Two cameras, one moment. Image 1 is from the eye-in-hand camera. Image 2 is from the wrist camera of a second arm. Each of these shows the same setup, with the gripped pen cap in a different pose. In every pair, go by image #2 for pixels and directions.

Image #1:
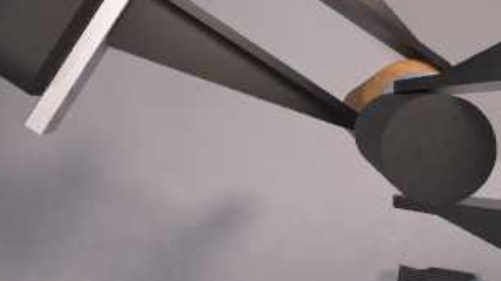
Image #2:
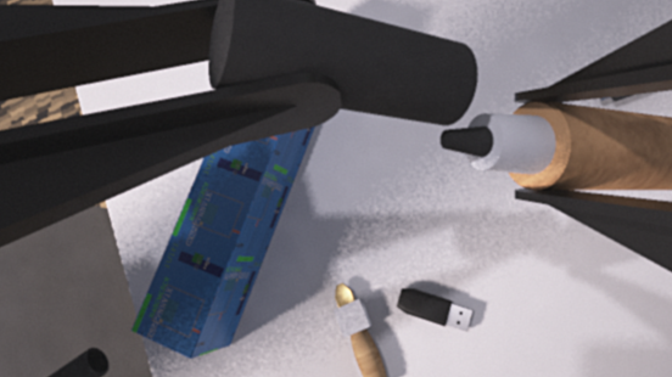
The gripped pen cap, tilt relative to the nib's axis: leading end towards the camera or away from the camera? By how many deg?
Towards, 2°
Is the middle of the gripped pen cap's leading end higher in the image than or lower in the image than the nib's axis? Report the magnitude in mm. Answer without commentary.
Higher, 12.2 mm
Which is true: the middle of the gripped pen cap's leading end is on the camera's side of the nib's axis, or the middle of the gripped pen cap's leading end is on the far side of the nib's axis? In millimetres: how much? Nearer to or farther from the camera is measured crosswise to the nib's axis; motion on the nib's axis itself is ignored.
Camera's side, 0.8 mm

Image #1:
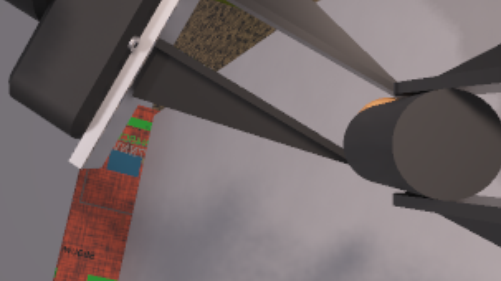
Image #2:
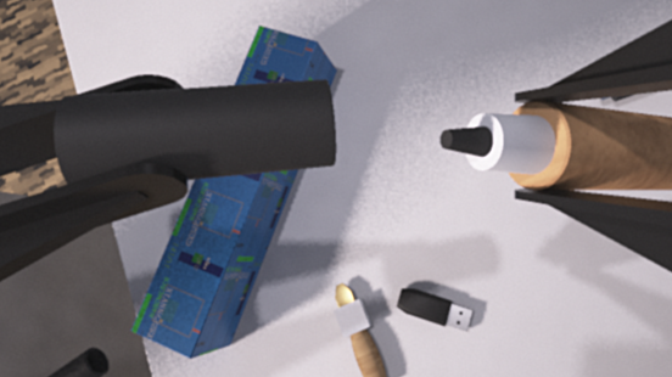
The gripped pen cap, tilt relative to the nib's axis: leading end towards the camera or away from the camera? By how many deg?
Towards, 19°
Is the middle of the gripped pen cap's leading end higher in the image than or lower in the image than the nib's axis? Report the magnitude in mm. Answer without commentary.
Higher, 1.8 mm
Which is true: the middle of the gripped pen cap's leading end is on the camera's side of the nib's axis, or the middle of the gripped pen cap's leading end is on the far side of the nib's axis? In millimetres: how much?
Far side, 8.2 mm

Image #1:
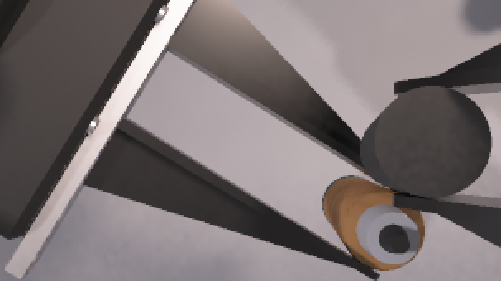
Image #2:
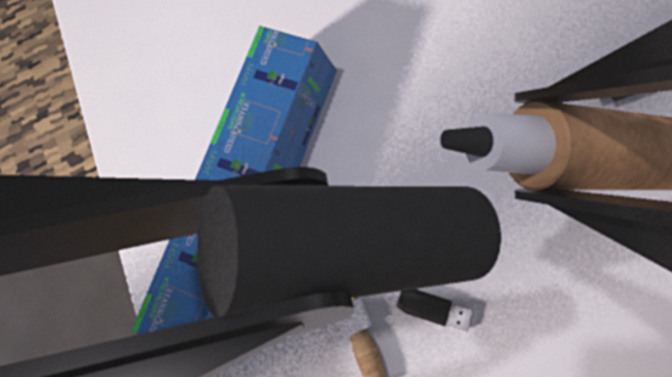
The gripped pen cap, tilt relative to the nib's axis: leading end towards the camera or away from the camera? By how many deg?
Away, 4°
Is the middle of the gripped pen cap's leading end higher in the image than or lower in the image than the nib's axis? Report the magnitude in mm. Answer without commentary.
Lower, 19.7 mm
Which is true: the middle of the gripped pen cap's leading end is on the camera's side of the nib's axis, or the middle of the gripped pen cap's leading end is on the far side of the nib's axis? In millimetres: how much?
Camera's side, 11.4 mm

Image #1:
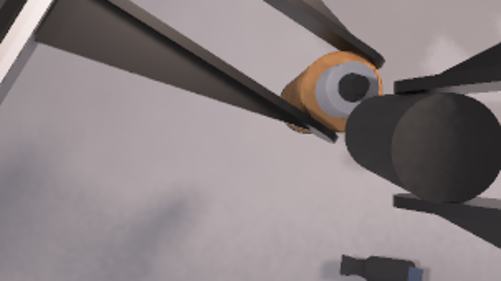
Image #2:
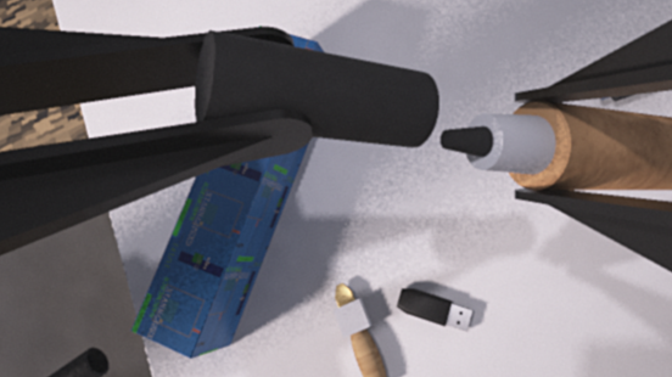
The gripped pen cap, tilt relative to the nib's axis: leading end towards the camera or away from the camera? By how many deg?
Towards, 1°
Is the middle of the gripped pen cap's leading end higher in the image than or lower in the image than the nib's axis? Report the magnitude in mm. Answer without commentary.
Higher, 6.3 mm
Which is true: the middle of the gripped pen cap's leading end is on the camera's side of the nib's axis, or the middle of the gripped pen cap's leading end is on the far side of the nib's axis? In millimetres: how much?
Far side, 11.3 mm

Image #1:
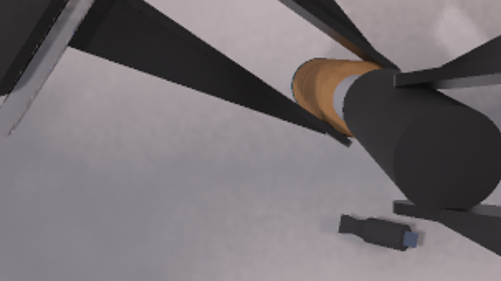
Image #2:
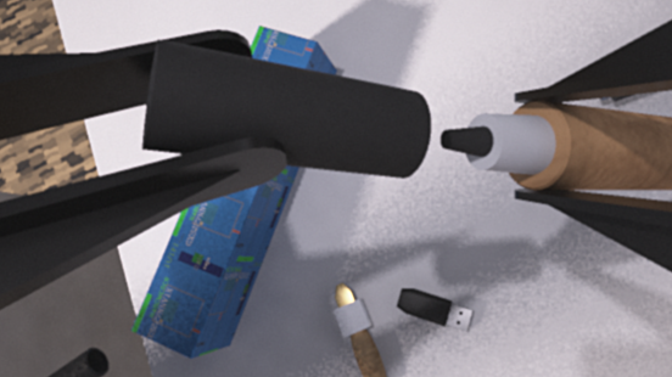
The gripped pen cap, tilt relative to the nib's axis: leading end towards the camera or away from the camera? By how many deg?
Towards, 4°
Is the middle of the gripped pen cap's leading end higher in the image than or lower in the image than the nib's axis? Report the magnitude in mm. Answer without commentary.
Higher, 0.5 mm
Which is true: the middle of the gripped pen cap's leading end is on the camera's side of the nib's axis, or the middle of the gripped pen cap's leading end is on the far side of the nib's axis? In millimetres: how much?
Camera's side, 1.8 mm
